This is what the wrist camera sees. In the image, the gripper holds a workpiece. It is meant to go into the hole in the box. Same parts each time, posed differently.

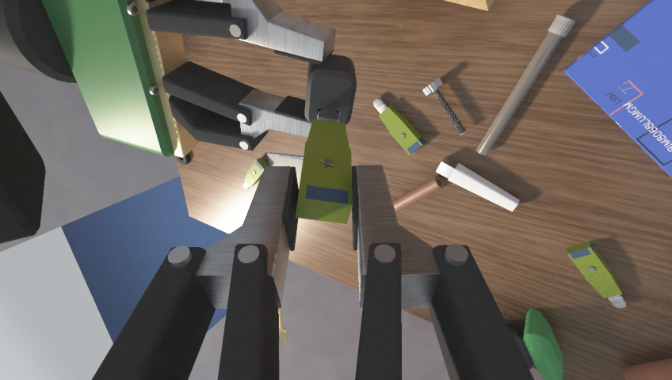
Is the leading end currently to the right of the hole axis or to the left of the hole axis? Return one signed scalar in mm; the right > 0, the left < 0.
0.2
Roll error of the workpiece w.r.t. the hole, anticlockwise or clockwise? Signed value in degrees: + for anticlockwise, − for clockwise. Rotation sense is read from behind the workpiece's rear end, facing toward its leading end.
-3.0
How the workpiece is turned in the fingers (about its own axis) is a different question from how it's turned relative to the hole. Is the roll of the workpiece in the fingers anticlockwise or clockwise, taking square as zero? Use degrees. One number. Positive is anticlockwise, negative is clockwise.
-11.9
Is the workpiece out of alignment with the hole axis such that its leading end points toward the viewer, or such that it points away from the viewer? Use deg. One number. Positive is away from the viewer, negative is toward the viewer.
0.1
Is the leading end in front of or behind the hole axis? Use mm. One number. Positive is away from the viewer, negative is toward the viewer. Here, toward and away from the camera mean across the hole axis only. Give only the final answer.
-1.4
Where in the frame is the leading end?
[328, 111]

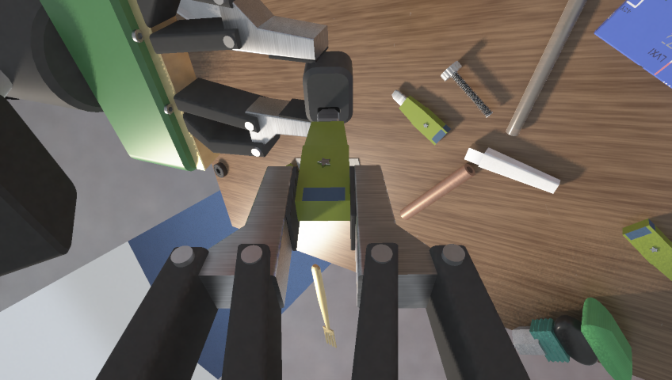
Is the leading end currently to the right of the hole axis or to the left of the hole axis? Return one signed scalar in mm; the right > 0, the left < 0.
0.0
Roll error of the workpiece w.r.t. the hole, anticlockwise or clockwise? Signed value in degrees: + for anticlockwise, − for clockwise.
0.0
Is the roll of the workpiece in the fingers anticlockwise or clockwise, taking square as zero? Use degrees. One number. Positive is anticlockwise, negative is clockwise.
0.0
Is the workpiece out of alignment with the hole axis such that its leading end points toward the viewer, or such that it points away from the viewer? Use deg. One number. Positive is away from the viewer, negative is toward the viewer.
0.0
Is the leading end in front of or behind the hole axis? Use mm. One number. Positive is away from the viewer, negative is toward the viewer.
0.0
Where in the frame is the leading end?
[328, 111]

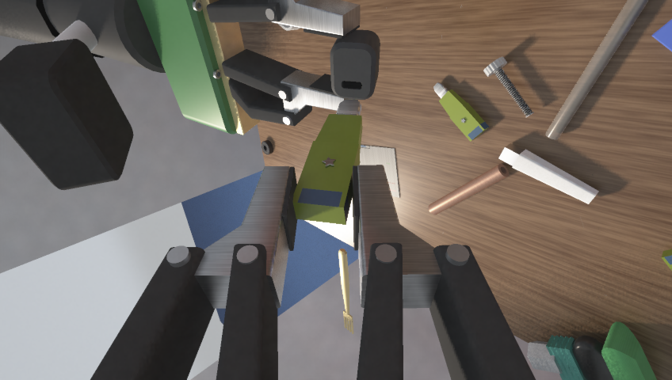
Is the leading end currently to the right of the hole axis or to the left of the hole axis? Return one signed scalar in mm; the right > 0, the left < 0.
2.2
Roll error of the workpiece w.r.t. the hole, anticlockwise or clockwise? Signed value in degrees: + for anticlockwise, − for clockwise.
2.7
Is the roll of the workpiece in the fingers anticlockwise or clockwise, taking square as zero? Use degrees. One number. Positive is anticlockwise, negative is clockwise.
3.9
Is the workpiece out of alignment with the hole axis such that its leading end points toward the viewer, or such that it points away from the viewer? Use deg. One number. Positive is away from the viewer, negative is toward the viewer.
-5.8
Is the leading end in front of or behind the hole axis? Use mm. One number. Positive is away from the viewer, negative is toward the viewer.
-3.3
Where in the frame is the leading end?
[351, 101]

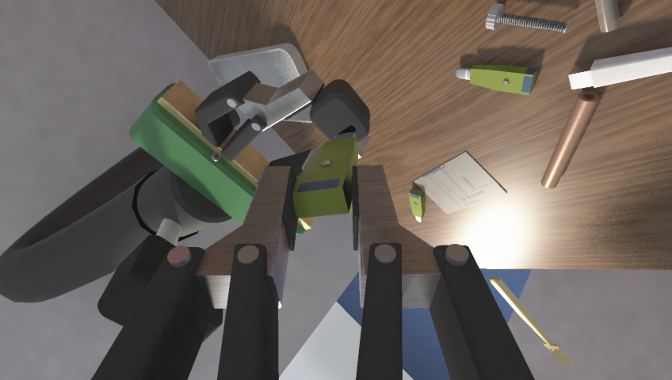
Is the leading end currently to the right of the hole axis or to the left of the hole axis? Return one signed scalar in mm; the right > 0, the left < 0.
0.0
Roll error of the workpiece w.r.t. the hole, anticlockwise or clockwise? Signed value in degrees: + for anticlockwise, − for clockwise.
-25.3
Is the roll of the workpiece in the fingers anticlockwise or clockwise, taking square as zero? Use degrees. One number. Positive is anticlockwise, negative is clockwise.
11.7
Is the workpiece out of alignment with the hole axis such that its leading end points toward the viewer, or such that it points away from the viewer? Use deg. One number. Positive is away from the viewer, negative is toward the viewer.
8.8
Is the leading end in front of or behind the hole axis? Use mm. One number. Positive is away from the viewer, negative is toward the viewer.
-1.9
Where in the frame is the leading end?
[346, 135]

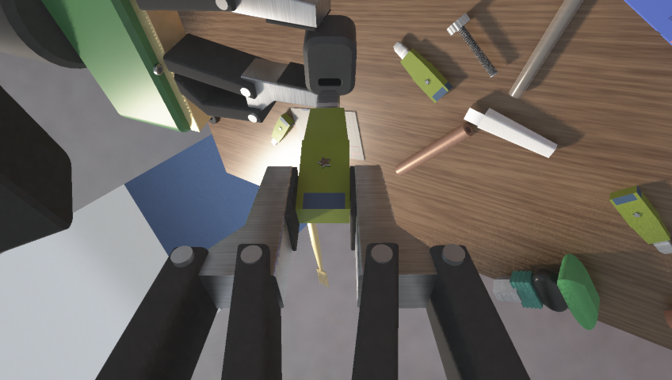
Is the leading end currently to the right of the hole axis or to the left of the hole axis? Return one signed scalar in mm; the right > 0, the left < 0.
-0.3
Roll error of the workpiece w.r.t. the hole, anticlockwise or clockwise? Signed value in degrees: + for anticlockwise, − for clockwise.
1.8
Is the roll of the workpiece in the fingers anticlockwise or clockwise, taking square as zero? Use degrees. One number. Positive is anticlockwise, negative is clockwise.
0.0
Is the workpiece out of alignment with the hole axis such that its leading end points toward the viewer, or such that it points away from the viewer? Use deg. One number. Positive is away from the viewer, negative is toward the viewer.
-2.0
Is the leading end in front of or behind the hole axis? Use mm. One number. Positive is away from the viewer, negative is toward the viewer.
1.7
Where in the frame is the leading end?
[328, 91]

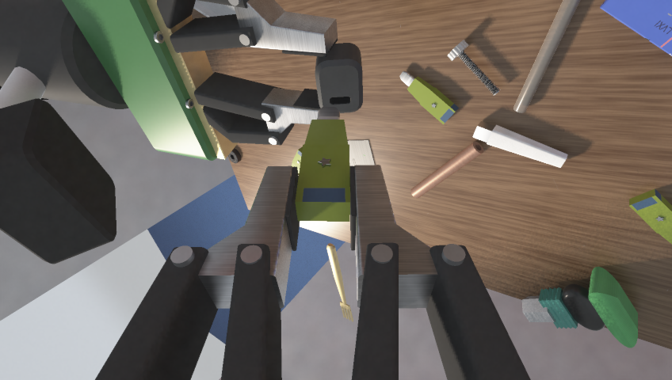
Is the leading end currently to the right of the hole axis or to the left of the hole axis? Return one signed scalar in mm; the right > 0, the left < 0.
-4.5
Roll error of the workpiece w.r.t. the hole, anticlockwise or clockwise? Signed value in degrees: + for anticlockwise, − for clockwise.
-3.8
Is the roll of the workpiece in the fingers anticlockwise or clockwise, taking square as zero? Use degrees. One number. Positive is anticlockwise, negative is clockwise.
-1.0
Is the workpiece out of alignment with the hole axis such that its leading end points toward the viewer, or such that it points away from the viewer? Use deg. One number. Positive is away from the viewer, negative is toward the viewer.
2.1
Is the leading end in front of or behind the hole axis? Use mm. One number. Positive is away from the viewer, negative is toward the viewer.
-3.0
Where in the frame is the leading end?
[329, 109]
